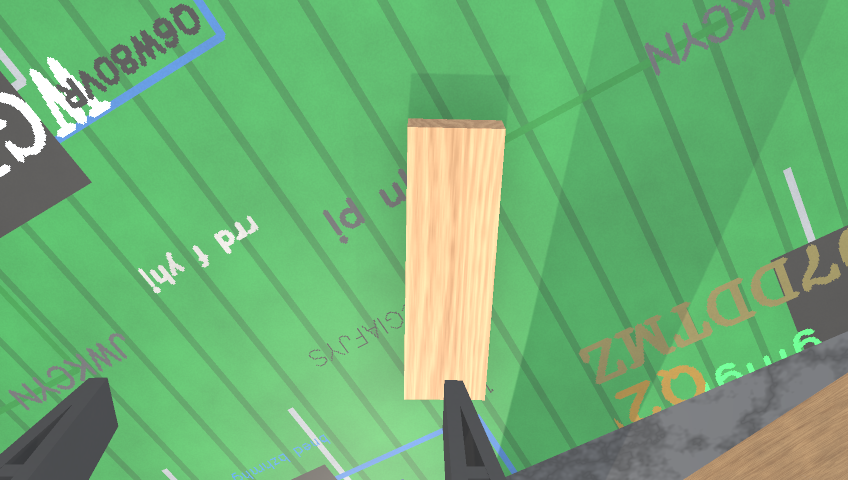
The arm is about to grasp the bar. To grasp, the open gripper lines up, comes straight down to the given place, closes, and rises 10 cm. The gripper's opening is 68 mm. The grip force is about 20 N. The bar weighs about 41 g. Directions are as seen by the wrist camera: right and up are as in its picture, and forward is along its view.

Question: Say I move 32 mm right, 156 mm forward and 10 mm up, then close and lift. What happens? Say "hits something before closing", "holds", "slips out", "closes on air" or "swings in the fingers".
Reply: holds

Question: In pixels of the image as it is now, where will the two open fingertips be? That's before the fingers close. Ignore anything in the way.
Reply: (352, 291) and (505, 293)
